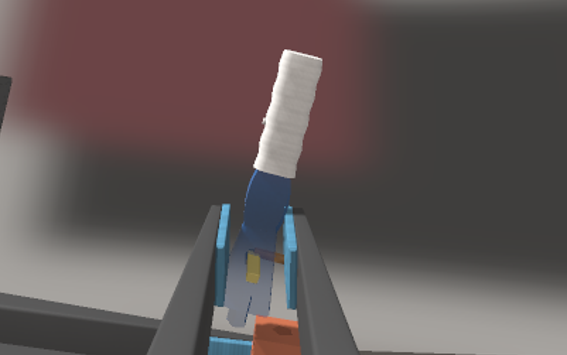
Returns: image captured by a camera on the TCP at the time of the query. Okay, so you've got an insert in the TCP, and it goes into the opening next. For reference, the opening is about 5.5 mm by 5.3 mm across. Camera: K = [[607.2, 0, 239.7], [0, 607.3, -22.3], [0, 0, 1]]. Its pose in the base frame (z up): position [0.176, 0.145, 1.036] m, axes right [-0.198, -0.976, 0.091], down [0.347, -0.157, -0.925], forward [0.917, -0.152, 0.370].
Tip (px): (236, 322)
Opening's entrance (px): (282, 330)
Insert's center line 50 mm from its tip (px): (282, 138)
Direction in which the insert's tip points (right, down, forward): [-0.24, 0.97, 0.00]
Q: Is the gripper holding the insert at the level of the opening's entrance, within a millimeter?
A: Yes
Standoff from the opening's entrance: 0.9 mm
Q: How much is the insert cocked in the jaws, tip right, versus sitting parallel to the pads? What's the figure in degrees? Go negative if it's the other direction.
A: -13
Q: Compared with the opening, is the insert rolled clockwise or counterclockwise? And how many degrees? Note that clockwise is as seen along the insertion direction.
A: Can't tell exactly from this view: somewhere between 21 deg clockwise and 13 deg counterclockwise. A closer look or another angle would help.
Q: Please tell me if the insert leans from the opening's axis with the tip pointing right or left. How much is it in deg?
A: Left, 6 deg
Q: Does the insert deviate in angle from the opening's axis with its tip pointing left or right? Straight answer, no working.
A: Left
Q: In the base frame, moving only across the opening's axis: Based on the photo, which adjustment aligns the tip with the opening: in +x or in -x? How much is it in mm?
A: -x, 0.8 mm
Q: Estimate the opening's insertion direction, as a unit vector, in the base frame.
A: [0.28, 0.00, -0.96]
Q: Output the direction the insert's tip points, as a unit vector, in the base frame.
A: [0.39, 0.09, -0.92]
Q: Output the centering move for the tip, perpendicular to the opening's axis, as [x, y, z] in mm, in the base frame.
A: [-0.8, -12.6, -0.2]
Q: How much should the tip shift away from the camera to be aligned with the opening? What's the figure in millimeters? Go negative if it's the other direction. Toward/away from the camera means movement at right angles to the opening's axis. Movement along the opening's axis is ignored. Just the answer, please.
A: +2.5
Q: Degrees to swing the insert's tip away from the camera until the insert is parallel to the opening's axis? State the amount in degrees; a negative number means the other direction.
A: -5
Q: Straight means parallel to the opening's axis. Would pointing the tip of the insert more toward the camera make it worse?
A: No
